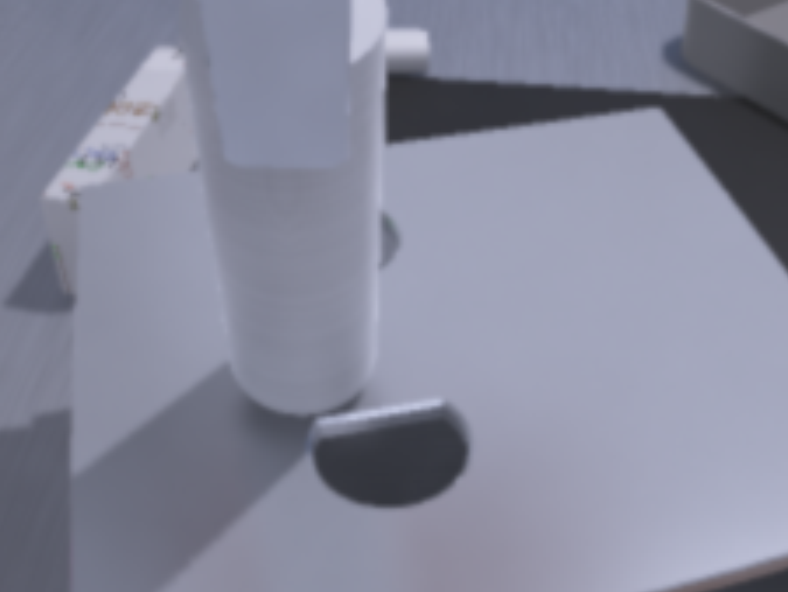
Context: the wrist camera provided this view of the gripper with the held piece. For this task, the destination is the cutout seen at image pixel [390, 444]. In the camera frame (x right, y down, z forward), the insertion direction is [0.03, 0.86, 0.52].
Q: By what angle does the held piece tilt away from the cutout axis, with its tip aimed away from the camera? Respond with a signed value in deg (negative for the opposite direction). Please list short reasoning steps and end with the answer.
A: If it were straight, the held piece would be seen about 47° from end-on
It's seen about 32° from end-on
Its back end leans 47 - 32 = 15° towards the camera, so its tip points away from the camera
=> 15
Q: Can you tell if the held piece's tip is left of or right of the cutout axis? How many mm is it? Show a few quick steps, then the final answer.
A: Tip at (302, 350), cutout at (390, 444)
Gap along the axis ≈ 6.3 mm
Pushed straight in, it lands at (305, 378)
Its miss has a component of 79.0 px left
Scale that way ≈ 6.21 px/mm
Offset = 79.0 / 6.21 = 12.7 mm
=> 12.7 mm left
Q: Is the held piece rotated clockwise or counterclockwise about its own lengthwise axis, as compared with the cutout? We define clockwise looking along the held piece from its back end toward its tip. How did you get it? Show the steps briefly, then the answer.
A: Across its tip, its midline runs from (229, 349) to (375, 351)
Matched to the cutout, that would run from (230, 360) to (374, 339)
So it's rolled about 11° clockwise
=> clockwise
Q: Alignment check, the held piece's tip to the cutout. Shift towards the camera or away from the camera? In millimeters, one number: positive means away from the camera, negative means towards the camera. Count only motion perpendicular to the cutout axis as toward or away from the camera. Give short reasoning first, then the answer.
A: Tip at (302, 350), cutout at (390, 444)
Gap along the axis ≈ 6.3 mm
Pushed straight in, it lands at (305, 378)
Its miss has a component of 72.2 px away from the camera
Scale that way ≈ 4.44 px/mm
Offset = 72.2 / 4.44 = 16.3 mm
=> -16.3
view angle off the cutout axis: 42°
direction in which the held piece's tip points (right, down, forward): [-0.02, 0.70, 0.71]
